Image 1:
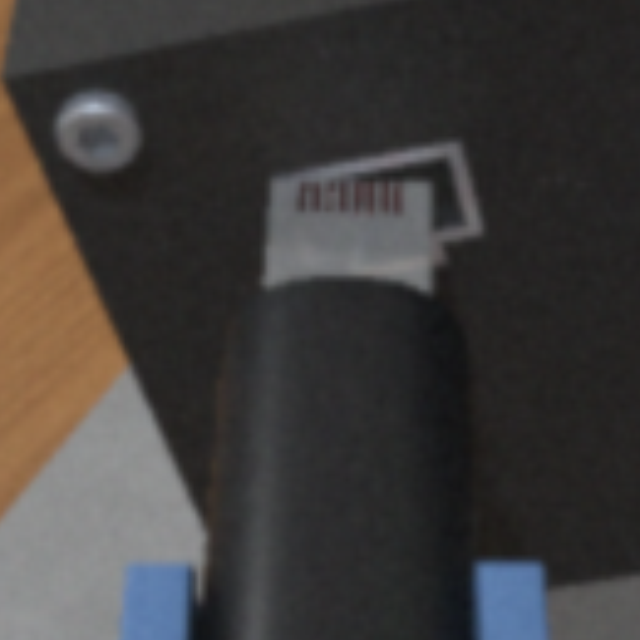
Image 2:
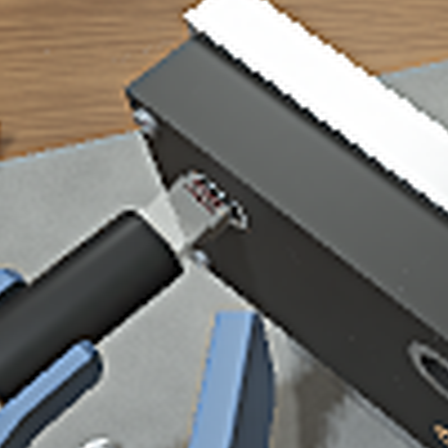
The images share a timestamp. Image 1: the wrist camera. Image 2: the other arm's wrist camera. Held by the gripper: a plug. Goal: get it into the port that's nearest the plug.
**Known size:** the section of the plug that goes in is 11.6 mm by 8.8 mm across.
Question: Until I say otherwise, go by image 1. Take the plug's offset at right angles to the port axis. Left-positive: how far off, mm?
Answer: 2.1 mm

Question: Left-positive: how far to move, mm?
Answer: -2.1 mm

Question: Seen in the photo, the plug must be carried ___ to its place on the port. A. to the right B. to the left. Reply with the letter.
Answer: A

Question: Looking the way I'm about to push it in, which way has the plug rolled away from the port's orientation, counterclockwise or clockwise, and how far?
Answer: Clockwise, 14°.

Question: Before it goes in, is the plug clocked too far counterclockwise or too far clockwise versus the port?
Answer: clockwise

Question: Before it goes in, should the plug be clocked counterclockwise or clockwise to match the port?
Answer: counterclockwise

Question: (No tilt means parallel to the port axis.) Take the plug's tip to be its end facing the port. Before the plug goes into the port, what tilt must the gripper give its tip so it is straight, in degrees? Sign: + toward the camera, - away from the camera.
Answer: +2°

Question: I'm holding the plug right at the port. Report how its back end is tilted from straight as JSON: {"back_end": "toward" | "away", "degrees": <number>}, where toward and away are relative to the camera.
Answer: {"back_end": "toward", "degrees": 2}

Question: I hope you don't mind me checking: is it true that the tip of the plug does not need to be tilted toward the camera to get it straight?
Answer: No
